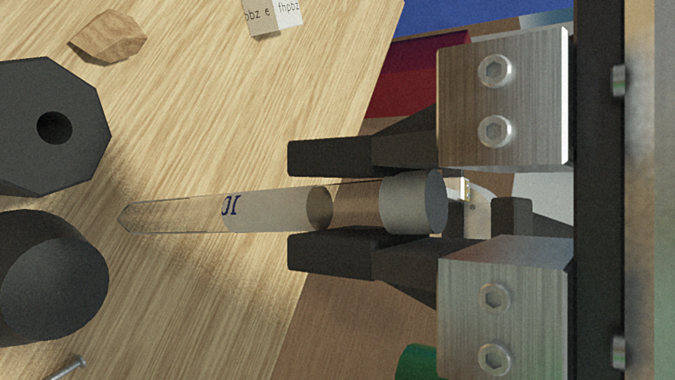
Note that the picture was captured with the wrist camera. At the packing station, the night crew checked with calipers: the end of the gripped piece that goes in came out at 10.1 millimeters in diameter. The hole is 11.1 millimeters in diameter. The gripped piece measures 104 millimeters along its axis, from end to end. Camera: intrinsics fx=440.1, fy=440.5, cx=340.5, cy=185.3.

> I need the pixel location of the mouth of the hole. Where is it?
(55, 128)
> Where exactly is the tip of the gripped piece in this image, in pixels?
(120, 218)
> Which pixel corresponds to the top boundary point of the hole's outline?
(54, 111)
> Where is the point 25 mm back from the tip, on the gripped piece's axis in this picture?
(170, 216)
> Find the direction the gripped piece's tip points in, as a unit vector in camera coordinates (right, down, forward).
[-0.84, 0.07, 0.54]
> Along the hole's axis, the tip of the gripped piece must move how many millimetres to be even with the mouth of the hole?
26.7 mm
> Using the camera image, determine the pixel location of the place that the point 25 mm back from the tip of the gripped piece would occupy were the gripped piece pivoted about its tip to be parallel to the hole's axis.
(171, 224)
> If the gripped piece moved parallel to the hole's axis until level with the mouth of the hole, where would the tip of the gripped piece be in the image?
(76, 214)
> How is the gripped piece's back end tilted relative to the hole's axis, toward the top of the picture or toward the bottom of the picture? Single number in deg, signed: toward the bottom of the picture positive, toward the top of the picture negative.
-5
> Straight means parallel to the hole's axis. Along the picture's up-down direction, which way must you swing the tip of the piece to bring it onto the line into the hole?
Upward
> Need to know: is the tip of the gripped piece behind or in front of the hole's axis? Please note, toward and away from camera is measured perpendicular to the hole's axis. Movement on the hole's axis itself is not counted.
Behind
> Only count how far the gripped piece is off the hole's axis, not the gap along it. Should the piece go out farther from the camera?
No
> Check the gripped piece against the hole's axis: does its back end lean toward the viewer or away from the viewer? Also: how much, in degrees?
0°
